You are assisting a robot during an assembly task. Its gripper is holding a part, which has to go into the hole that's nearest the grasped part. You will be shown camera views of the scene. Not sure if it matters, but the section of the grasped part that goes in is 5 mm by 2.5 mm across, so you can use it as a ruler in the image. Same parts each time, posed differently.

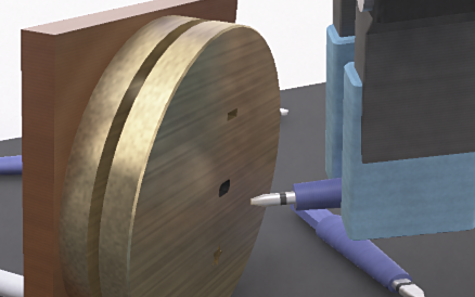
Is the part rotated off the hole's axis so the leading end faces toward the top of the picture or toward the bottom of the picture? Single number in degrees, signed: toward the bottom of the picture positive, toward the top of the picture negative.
+20

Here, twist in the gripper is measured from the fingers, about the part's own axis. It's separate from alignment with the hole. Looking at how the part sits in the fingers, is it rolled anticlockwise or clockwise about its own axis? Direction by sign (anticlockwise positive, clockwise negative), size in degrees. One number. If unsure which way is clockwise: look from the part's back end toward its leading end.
-30
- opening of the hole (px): (224, 188)
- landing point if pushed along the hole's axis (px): (225, 195)

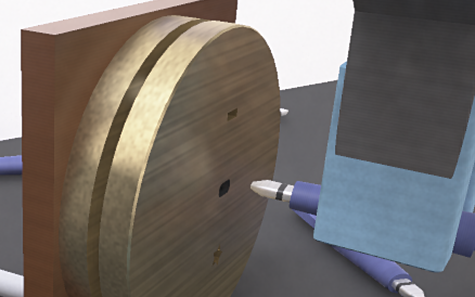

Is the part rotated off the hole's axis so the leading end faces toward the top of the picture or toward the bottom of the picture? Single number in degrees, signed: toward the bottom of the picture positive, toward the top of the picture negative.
+1

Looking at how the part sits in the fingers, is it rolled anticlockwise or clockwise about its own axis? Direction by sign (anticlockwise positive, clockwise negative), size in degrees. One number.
0
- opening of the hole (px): (224, 188)
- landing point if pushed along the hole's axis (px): (227, 179)
